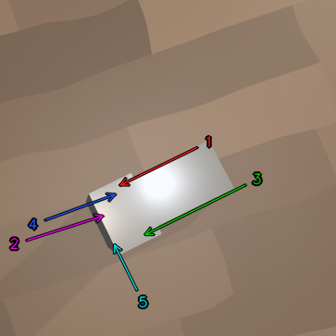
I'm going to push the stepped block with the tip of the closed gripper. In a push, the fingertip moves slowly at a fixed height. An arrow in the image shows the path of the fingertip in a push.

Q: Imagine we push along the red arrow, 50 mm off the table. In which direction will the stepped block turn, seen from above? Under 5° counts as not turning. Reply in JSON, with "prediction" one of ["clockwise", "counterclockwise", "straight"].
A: {"prediction": "counterclockwise"}
